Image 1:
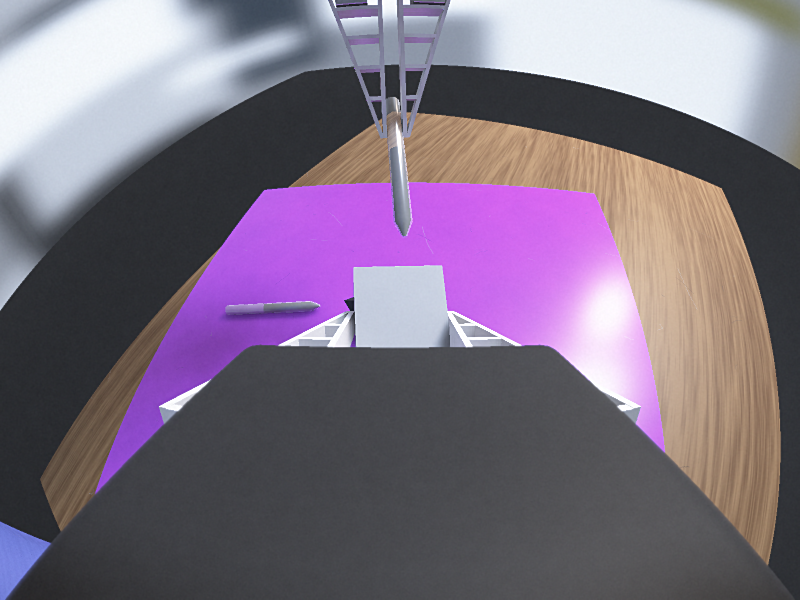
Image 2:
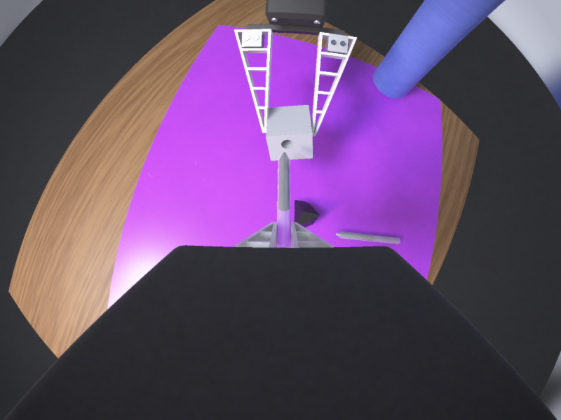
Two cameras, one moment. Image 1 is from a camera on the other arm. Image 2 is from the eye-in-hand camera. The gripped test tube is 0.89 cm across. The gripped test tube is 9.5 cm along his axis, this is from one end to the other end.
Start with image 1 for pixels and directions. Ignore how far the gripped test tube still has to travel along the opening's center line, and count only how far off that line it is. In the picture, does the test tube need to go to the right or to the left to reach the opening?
It needs to go to the left.
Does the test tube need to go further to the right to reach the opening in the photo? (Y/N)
N
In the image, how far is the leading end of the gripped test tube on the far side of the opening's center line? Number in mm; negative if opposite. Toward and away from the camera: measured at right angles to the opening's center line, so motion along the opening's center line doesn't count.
-6
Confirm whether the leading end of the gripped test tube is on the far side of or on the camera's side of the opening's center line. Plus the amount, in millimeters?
camera's side, 6 mm
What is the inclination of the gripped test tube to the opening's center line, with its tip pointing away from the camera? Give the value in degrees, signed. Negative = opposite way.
0
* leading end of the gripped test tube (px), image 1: (404, 236)
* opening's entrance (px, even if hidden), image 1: (400, 274)
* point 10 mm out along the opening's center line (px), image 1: (399, 254)
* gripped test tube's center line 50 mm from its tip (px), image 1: (396, 155)
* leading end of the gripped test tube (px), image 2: (284, 152)
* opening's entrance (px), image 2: (287, 144)
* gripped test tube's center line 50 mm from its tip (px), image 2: (284, 204)
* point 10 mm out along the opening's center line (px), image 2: (287, 152)
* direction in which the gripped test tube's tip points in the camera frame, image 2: [0.01, -0.85, 0.53]
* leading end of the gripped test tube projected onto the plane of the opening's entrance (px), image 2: (284, 139)
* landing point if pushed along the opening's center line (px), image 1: (407, 269)
